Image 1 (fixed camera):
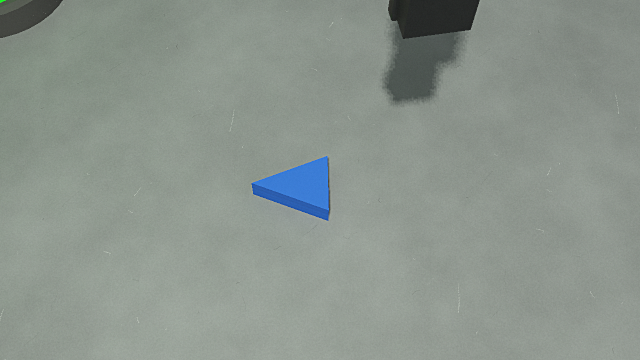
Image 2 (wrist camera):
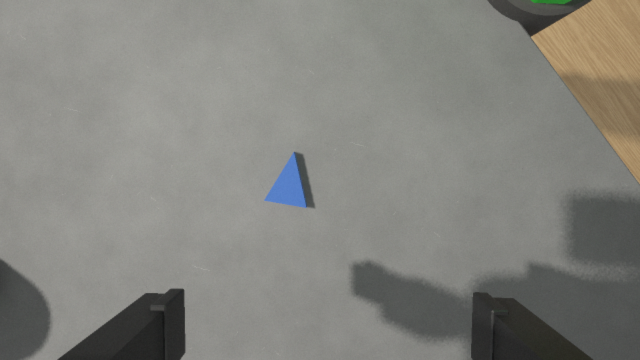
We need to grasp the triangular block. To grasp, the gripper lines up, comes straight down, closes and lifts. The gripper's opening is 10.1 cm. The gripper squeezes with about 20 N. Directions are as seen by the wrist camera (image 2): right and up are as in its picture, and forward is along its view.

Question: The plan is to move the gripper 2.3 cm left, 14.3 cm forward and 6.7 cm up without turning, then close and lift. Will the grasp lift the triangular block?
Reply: Yes

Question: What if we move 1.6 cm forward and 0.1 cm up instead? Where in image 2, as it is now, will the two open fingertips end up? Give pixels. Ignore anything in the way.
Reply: (200, 302) and (454, 306)

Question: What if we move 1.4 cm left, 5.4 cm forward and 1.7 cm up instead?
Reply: (196, 246) and (399, 248)
